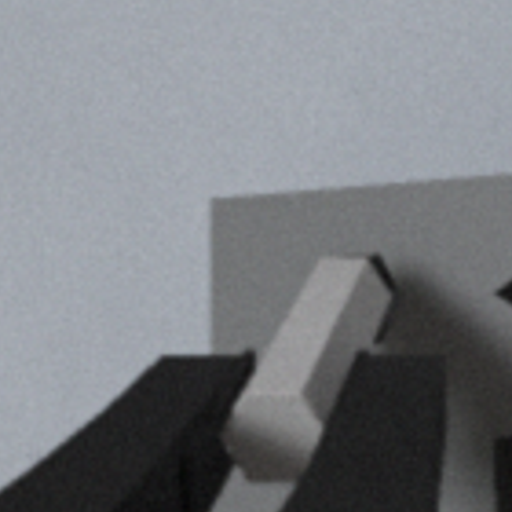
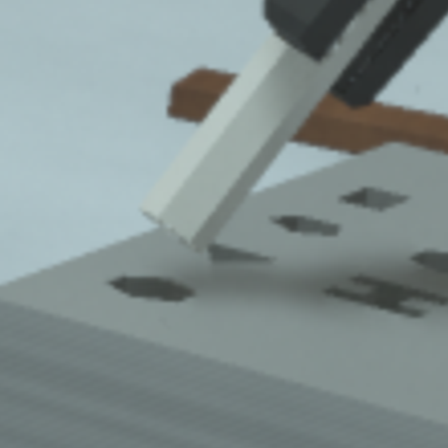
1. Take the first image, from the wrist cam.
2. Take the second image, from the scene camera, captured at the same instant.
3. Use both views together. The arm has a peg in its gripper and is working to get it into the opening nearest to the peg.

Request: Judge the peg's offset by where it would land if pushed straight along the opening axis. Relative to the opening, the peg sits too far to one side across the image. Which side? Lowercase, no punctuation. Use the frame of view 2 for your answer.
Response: right
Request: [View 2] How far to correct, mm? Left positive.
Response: 1 mm
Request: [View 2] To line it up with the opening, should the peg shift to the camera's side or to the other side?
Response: the camera's side
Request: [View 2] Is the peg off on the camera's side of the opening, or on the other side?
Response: the other side
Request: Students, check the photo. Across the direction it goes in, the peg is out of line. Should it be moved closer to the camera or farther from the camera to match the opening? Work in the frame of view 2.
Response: Closer
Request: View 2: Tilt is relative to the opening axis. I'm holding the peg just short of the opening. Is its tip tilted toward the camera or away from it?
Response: Toward the camera.
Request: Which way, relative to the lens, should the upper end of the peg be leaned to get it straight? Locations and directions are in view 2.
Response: Toward the lens
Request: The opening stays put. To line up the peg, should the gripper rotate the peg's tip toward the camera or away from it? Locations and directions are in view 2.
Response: Rotate the tip 18° away from the camera.
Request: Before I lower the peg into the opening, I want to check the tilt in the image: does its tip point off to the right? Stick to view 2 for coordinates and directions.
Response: No
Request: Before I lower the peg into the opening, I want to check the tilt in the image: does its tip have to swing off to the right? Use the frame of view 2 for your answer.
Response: Yes
